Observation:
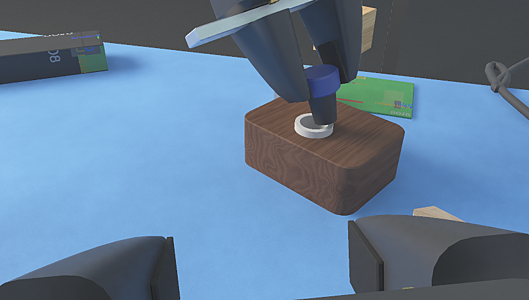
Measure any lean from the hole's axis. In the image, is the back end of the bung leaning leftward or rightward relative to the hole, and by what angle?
Leftward, 14°

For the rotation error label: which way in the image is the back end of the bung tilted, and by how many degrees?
Left, 14°

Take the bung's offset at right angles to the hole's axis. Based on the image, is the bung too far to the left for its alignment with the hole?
No

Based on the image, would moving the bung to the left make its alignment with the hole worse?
No

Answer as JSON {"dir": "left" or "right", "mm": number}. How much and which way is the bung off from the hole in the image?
{"dir": "right", "mm": 6}
